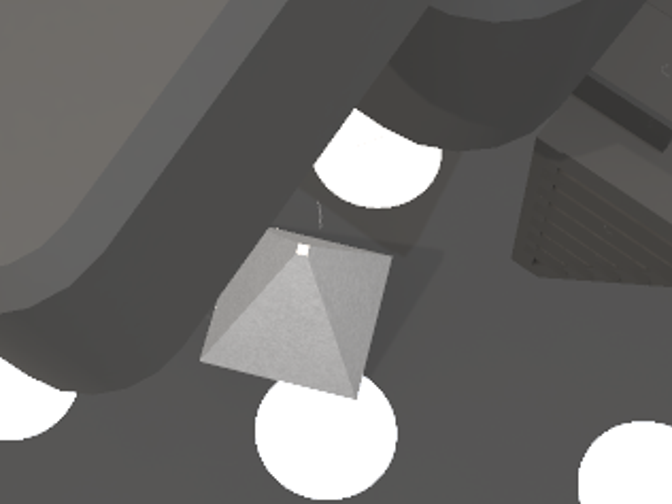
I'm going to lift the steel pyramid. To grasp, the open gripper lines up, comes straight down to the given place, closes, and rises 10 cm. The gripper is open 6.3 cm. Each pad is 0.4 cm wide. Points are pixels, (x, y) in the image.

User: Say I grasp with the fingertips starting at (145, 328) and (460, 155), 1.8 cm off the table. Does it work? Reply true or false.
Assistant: false
